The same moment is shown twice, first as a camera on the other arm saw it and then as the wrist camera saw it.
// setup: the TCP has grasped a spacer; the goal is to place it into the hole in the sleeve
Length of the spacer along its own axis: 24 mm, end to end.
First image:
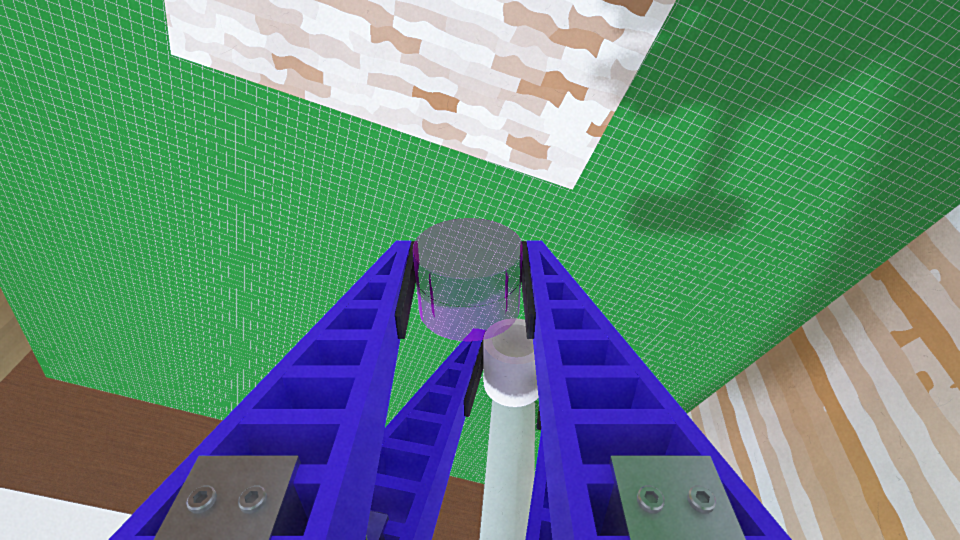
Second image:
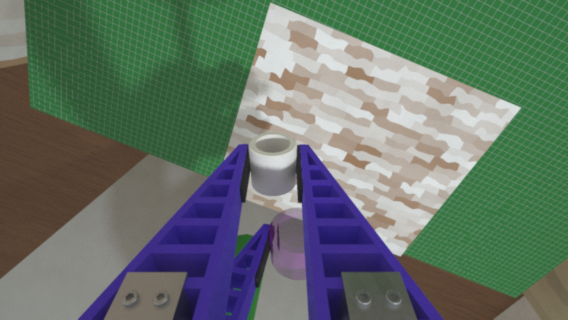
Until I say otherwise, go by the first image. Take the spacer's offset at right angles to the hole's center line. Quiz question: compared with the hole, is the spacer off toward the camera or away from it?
Away from it
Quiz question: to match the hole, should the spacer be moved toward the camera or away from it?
Toward it
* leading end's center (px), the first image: [515, 340]
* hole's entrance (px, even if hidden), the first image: [469, 305]
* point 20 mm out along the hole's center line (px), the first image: [470, 348]
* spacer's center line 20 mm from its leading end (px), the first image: [513, 376]
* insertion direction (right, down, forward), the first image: [0.00, -0.81, -0.59]
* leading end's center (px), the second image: [273, 181]
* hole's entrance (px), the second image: [299, 228]
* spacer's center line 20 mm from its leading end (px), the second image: [272, 150]
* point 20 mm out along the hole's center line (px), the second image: [300, 202]
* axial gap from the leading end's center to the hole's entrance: 24.2 mm
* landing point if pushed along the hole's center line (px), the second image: [274, 213]
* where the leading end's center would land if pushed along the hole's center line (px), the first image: [517, 289]
